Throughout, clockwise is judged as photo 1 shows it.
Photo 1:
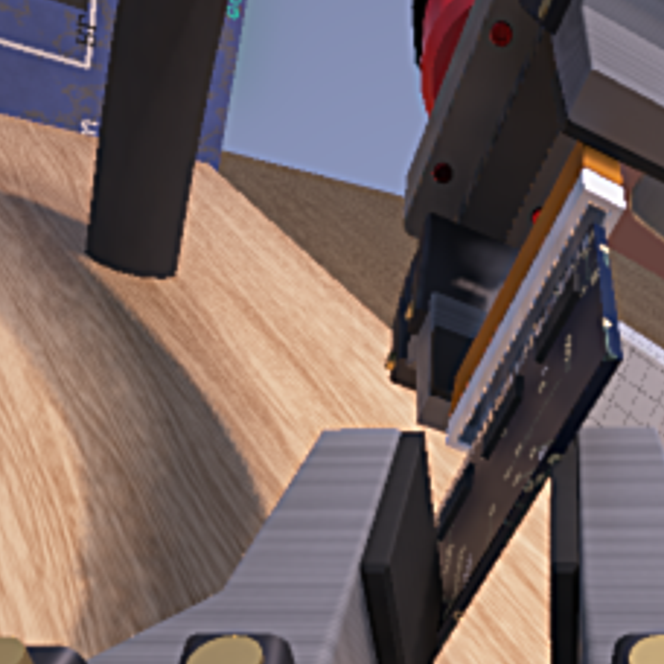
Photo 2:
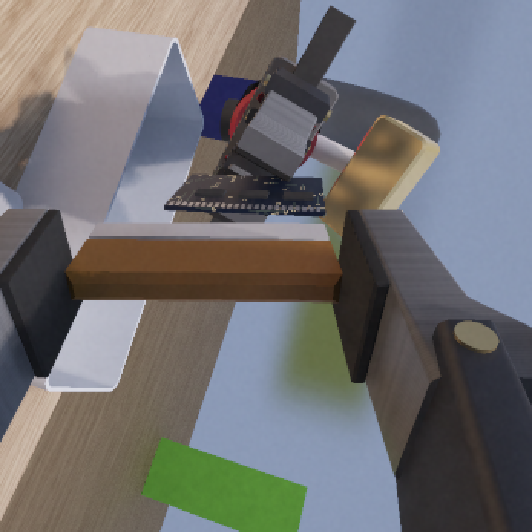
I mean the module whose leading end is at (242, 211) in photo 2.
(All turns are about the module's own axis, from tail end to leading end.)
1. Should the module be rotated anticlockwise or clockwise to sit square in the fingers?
anticlockwise
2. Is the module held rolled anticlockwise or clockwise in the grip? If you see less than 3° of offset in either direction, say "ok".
clockwise
